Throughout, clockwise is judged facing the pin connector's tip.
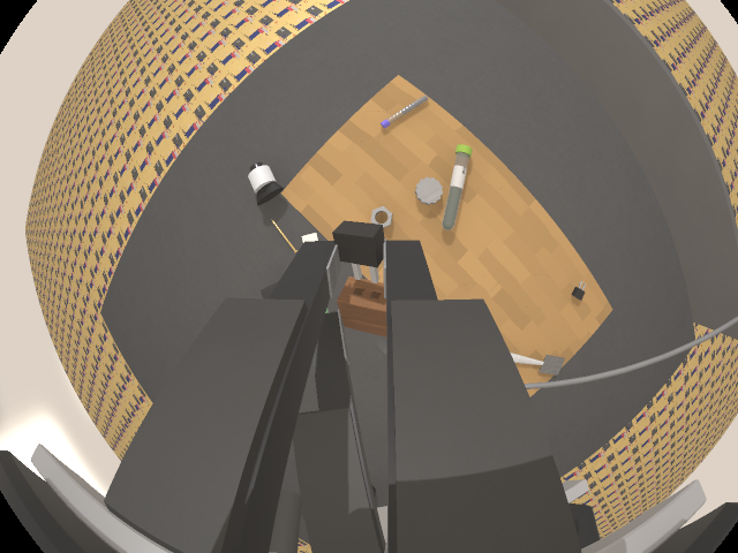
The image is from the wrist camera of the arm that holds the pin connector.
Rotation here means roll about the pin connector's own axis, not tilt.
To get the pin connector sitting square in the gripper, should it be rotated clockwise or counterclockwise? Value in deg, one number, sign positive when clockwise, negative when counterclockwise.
22
